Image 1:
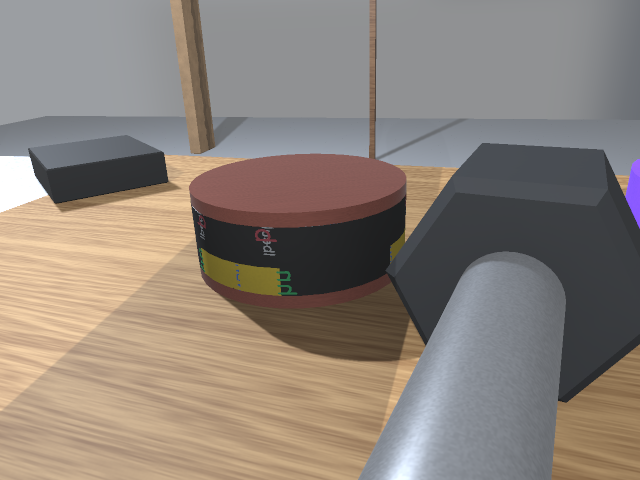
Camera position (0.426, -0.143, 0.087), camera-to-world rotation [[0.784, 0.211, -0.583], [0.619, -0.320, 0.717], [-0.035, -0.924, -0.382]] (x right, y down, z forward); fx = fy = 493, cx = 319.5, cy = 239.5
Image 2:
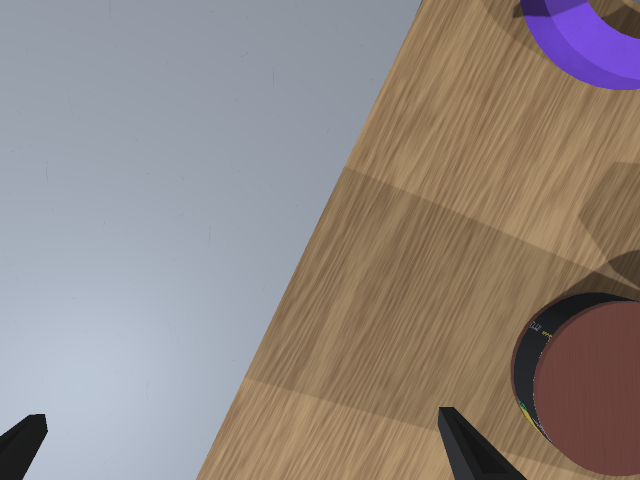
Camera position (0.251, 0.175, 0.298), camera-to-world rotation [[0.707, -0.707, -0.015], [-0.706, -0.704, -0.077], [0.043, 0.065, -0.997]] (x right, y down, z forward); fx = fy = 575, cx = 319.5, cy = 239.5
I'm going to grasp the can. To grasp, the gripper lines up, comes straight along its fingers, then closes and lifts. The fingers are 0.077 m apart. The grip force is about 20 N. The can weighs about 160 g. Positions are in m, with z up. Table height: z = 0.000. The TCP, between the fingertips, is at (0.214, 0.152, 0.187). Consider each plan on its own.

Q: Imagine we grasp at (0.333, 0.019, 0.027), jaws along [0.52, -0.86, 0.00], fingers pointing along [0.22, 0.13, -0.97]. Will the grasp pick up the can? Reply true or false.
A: false

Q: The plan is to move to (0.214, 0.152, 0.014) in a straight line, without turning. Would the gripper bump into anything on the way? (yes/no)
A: no
